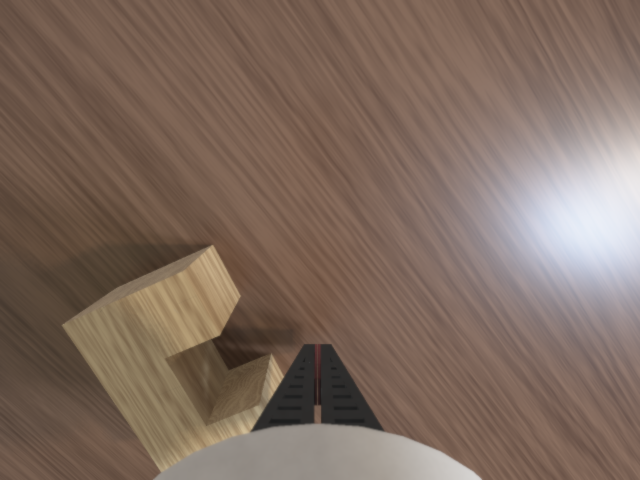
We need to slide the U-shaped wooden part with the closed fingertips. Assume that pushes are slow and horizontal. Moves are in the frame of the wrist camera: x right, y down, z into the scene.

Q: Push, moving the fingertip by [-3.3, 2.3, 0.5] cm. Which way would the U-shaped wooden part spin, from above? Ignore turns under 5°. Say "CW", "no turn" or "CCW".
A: CW
